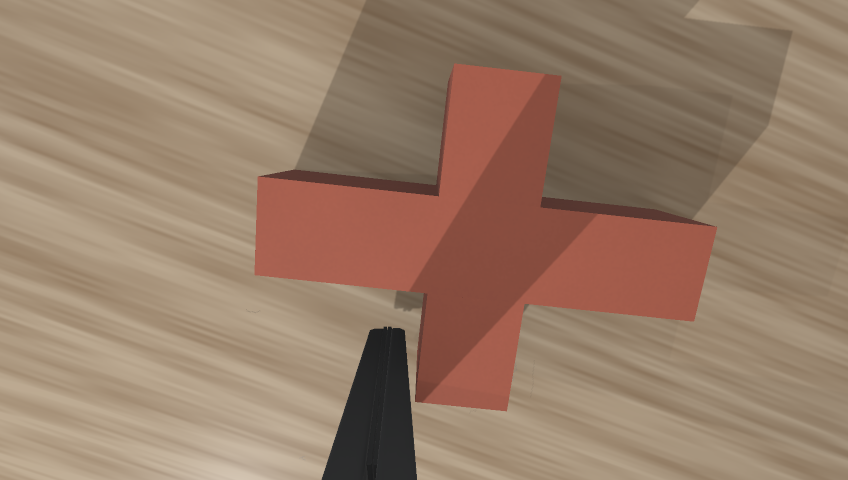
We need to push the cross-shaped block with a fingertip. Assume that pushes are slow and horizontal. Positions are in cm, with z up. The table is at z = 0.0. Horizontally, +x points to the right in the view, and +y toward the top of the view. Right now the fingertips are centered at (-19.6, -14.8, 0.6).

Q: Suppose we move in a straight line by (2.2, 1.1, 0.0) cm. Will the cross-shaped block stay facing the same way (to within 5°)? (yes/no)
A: no

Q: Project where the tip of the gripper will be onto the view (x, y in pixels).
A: (474, 296)

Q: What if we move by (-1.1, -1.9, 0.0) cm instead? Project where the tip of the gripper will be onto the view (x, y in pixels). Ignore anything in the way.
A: (348, 403)
